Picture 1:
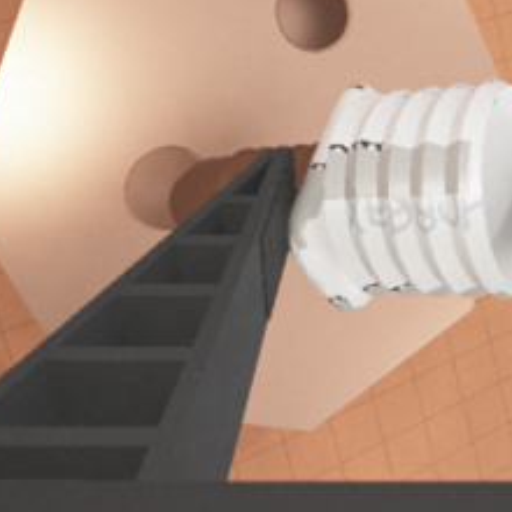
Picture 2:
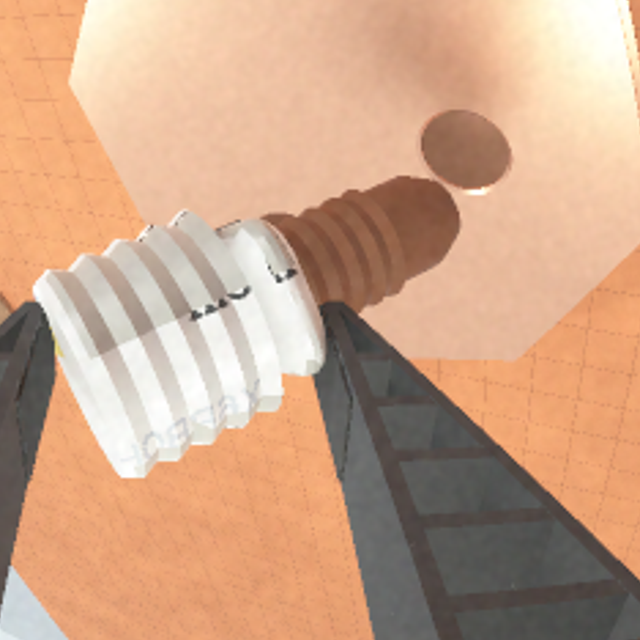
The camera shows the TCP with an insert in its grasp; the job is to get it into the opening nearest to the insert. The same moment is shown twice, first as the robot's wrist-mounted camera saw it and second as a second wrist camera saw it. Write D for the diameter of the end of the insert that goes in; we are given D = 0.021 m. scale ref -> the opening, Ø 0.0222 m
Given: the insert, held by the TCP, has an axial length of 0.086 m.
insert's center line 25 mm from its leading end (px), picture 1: (272, 198)
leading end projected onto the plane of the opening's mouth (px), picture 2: (463, 152)
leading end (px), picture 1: (190, 202)
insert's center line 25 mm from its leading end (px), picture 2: (347, 254)
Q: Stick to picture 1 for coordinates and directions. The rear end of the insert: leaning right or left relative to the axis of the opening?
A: right
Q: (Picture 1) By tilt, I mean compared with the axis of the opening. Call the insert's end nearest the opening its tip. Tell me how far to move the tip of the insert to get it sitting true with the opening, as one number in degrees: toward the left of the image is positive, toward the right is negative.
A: -34°
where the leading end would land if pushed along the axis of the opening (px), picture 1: (171, 191)
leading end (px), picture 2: (439, 210)
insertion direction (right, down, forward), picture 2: [0.47, -0.65, 0.59]
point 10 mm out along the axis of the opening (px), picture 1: (178, 194)
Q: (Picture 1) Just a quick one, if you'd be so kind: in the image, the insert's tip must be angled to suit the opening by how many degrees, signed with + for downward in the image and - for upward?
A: -5°
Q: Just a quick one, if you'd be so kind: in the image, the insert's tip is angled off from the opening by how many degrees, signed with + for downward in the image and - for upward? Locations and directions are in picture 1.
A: +5°
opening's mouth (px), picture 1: (170, 190)
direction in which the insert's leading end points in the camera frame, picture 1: [-0.88, 0.08, 0.46]
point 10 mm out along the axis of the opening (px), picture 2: (453, 176)
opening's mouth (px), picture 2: (463, 153)
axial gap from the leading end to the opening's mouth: 23.9 mm
